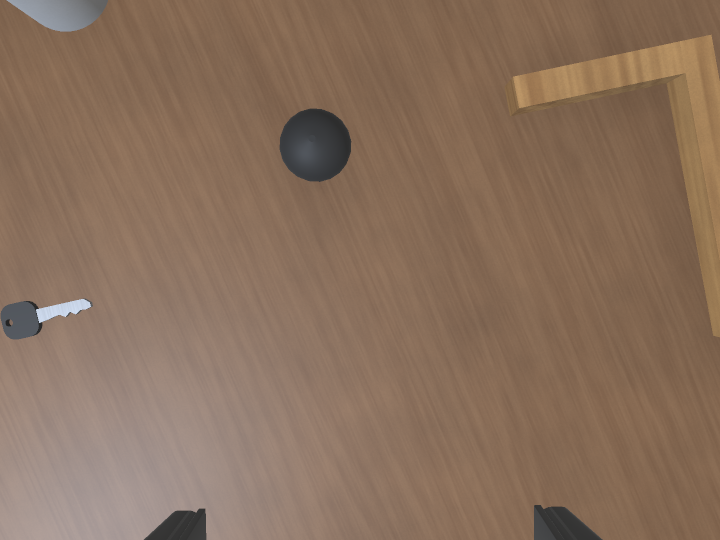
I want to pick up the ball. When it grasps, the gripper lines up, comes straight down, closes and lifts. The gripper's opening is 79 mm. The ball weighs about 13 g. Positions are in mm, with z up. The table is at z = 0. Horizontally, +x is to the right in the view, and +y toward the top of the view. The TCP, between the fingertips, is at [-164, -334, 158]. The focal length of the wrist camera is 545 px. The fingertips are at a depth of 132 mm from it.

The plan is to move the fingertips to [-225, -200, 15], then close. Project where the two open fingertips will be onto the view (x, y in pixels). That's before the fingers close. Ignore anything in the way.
[164, 114] and [323, 111]

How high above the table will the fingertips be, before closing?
15 mm

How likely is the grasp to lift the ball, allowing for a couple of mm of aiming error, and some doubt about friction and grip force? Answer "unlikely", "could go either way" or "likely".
unlikely

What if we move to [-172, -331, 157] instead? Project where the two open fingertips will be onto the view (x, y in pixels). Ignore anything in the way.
[175, 508] and [499, 505]
